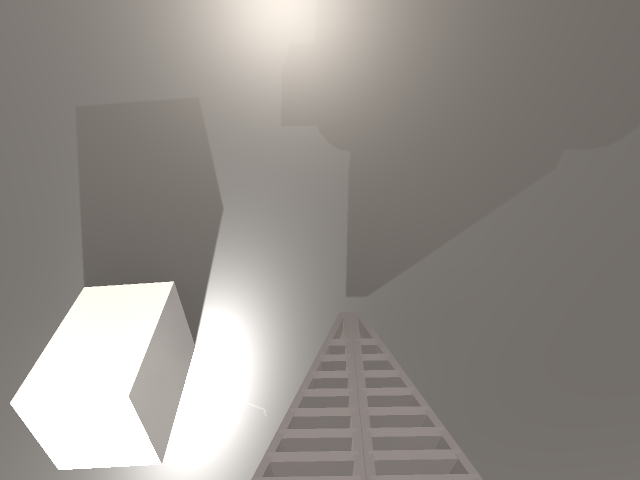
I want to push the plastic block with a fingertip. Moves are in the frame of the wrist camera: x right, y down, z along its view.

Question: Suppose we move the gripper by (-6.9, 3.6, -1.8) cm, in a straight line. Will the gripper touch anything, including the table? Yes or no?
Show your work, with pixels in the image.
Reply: Path of the gripper's tip: (349, 318) to (106, 458)
Height above the table: 0.6 cm to 4.0 cm
After 4.9 cm, a finger hits the plastic block at (161, 464).
Answer: Yes
